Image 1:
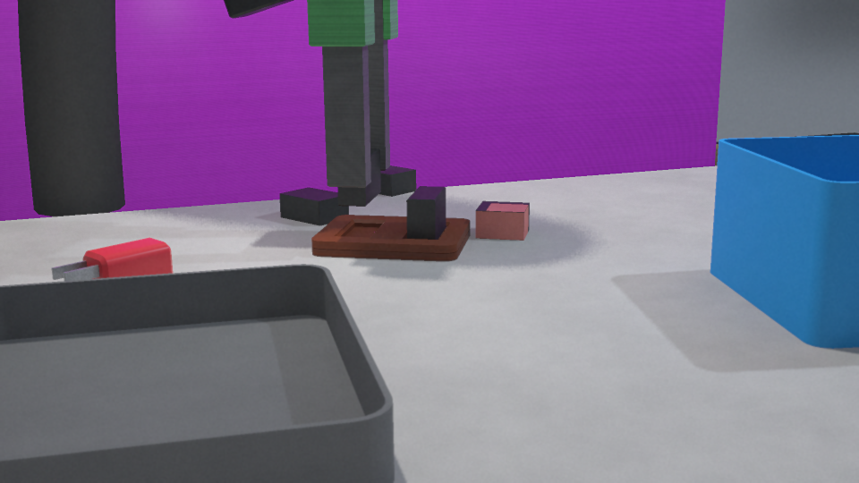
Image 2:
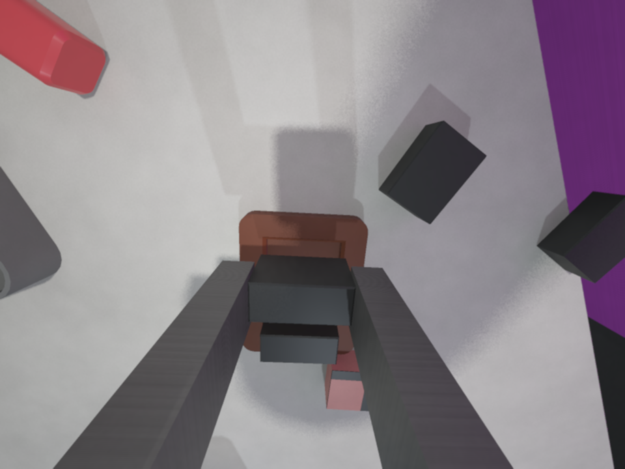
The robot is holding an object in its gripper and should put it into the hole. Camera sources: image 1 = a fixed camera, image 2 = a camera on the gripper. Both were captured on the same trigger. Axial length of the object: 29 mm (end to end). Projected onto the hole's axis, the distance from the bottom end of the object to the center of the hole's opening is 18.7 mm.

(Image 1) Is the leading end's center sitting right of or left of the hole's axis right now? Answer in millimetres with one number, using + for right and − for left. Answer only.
0.0
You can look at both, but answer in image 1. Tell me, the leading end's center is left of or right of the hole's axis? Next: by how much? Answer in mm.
0.0 mm
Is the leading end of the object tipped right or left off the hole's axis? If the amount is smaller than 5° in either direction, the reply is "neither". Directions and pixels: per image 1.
neither
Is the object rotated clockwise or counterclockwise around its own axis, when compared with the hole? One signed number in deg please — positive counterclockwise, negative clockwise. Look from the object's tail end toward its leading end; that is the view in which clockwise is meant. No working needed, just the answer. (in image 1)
0
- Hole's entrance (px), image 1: [361, 227]
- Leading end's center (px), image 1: [360, 199]
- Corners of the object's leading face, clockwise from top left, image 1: [339, 205], [355, 192], [379, 193], [365, 206]
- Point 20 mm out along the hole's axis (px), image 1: [360, 197]
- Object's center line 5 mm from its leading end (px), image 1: [360, 191]
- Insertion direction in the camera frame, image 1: [0.01, 0.97, 0.25]
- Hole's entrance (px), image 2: [303, 257]
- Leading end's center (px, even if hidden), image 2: [302, 272]
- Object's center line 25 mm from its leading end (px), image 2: [301, 299]
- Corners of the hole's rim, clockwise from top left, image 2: [266, 240], [342, 243], [339, 274], [265, 271]
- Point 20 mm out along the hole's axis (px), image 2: [302, 273]
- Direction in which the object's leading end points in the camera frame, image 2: [-0.01, -0.29, 0.96]
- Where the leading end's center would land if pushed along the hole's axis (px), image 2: [303, 257]
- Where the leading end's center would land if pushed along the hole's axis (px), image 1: [361, 227]
